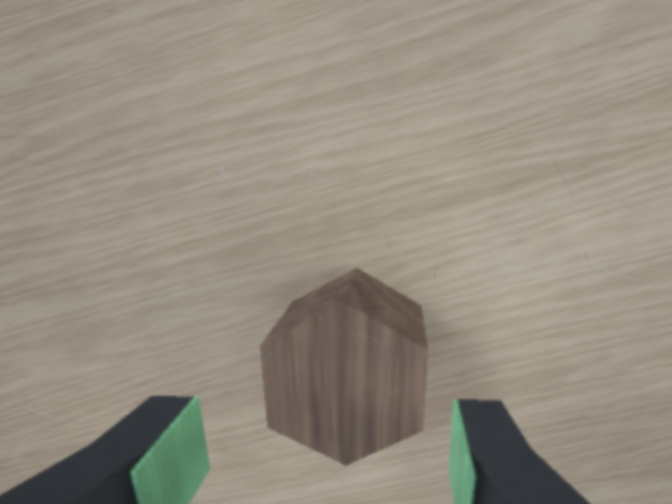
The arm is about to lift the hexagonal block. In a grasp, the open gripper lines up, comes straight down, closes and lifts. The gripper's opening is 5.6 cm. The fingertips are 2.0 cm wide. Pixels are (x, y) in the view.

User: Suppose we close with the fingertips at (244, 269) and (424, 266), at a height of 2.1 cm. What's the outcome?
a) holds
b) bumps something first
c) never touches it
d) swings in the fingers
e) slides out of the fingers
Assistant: e
